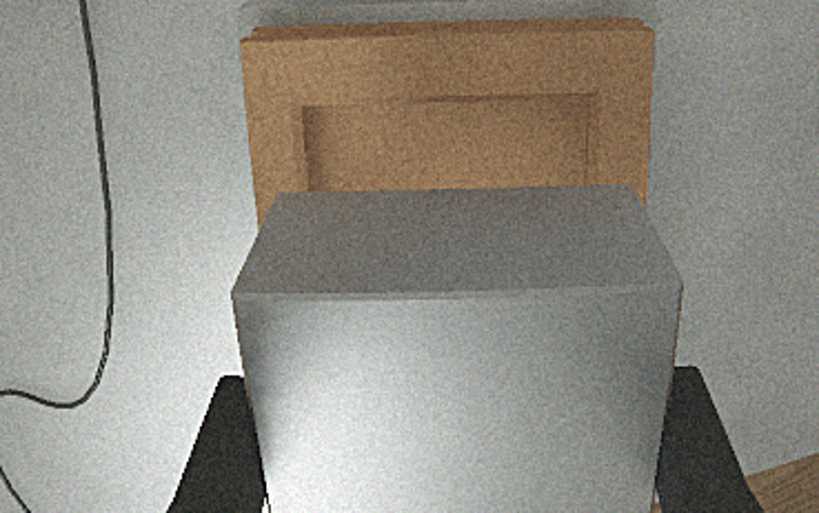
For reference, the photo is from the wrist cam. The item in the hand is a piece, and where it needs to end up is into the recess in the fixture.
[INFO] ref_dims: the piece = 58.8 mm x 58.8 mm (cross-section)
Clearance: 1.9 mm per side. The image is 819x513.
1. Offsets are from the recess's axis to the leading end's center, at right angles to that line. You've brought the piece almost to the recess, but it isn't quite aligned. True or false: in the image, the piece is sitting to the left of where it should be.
False
